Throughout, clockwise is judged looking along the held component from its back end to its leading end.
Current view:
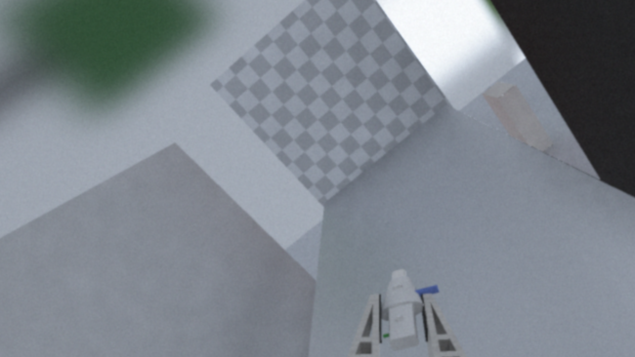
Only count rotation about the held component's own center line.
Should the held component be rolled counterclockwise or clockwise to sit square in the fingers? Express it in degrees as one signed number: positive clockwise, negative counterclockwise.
15
